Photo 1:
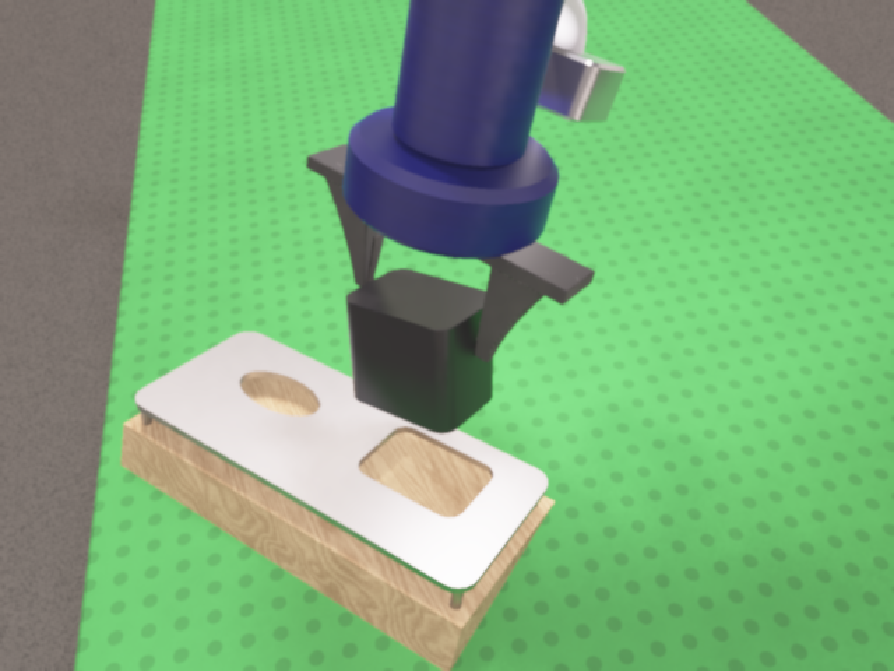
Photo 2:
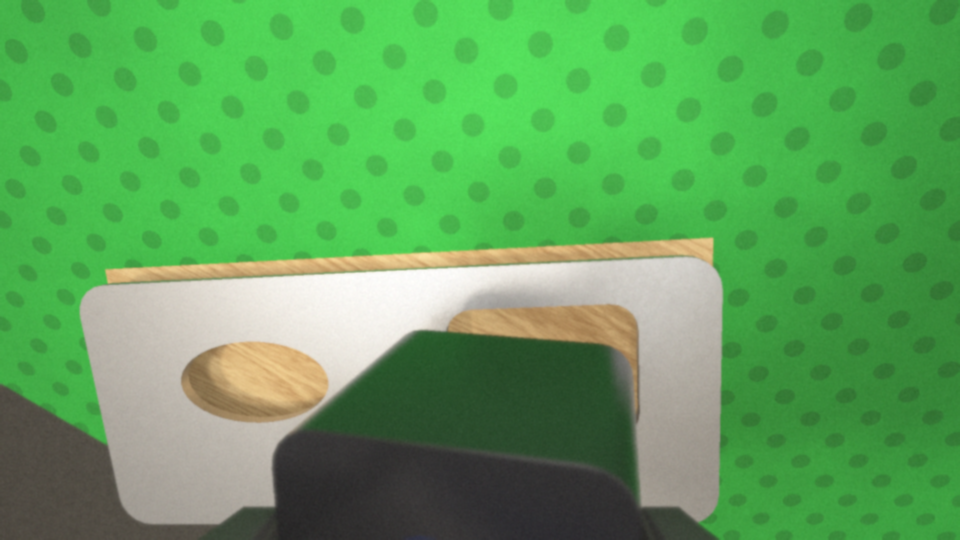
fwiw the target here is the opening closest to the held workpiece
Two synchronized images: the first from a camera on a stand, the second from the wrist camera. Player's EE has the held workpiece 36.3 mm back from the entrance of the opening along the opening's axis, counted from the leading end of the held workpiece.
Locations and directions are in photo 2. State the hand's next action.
Swing the held workpiece's rear end 8° right, pivoting on its leading end. Twist it 4° counterclockwise, as seen from its rear end. Shift the held workpiece 8.7 mm right and 3.6 mm away from the camera. Then slide it straight in.
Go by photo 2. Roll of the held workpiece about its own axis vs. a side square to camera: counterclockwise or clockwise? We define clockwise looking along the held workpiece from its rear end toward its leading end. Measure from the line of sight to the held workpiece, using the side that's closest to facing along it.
counterclockwise
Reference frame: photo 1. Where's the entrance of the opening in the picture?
(426, 469)
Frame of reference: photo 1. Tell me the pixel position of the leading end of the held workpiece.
(423, 395)
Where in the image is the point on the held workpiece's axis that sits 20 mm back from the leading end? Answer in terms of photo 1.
(421, 356)
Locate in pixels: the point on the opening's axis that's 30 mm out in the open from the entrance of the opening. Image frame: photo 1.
(432, 419)
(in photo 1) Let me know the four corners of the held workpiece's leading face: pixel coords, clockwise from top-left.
(346, 397), (403, 358), (499, 393), (446, 438)
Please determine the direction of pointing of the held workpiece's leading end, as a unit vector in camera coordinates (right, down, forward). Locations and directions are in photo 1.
[0.02, 0.88, 0.48]
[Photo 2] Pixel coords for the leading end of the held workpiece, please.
(507, 419)
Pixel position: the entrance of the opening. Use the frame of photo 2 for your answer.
(542, 374)
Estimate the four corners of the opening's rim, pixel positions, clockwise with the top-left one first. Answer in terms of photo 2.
(443, 310), (638, 302), (640, 438), (454, 440)
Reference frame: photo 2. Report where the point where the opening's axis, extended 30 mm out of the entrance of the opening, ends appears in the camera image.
(544, 423)
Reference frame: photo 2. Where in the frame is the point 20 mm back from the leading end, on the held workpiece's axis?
(487, 466)
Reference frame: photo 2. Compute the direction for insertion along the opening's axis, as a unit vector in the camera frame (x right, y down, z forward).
[0.10, -0.20, 0.97]
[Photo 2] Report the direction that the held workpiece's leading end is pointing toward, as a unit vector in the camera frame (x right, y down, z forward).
[0.24, -0.20, 0.95]
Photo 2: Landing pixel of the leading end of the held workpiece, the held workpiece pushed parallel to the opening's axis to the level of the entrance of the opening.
(513, 361)
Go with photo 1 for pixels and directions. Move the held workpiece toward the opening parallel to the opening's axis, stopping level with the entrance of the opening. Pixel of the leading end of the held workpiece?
(416, 456)
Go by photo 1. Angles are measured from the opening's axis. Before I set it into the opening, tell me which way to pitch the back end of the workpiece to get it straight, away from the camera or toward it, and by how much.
Toward the camera by 4°
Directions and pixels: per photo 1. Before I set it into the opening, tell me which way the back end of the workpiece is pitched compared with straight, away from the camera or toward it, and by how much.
Away from the camera by 4°
